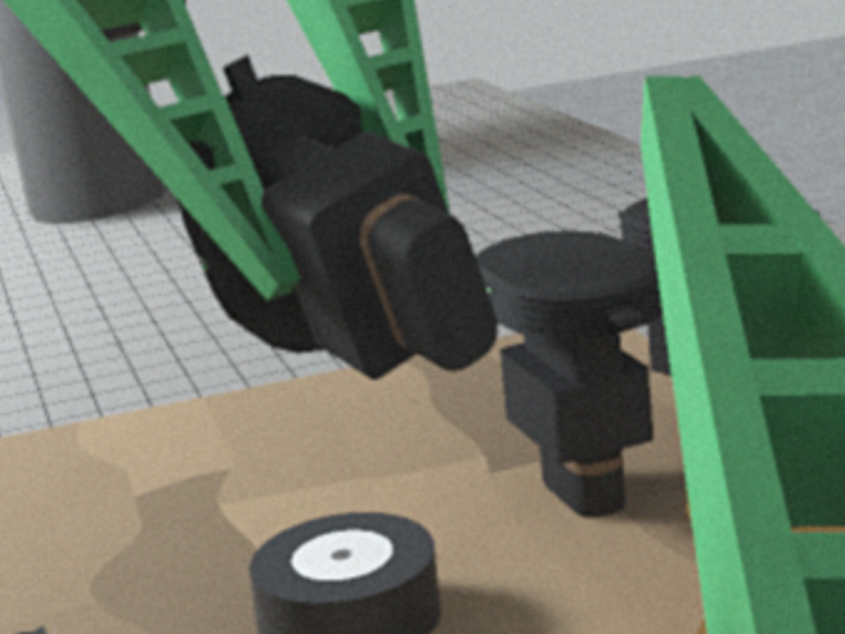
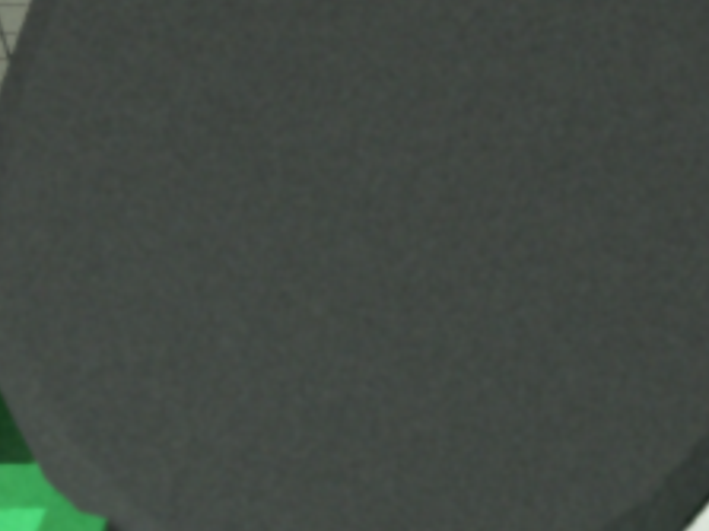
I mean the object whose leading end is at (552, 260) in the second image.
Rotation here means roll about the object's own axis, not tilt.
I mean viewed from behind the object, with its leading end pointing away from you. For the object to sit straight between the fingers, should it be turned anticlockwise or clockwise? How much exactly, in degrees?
Anticlockwise, 15°
